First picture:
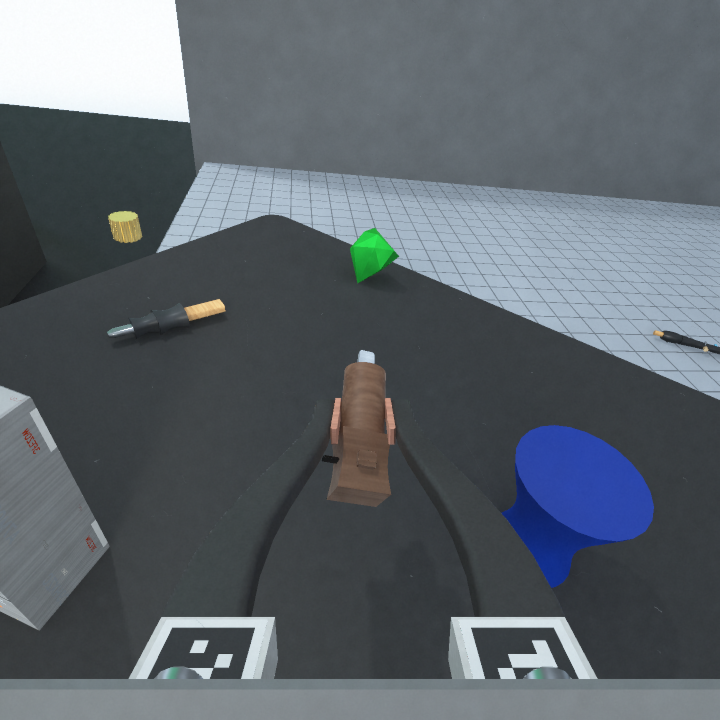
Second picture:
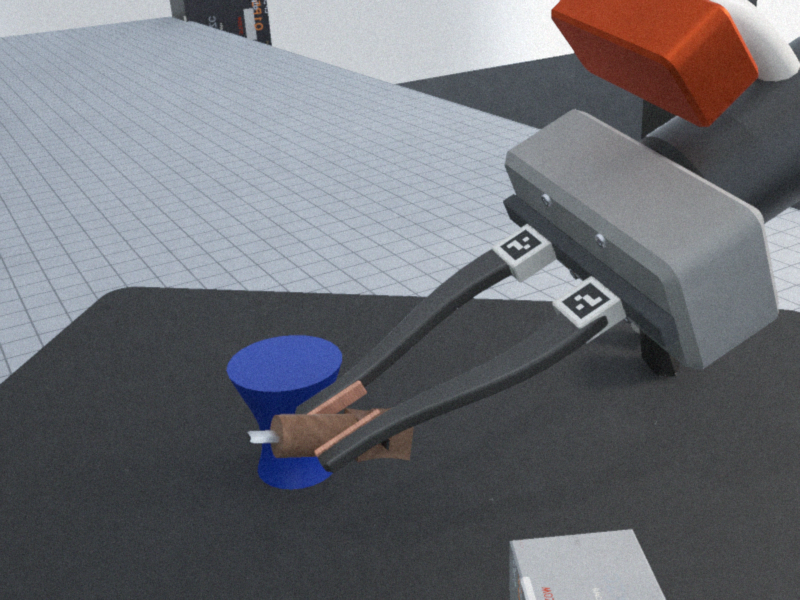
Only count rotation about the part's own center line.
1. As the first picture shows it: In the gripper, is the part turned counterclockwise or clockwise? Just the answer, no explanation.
Clockwise
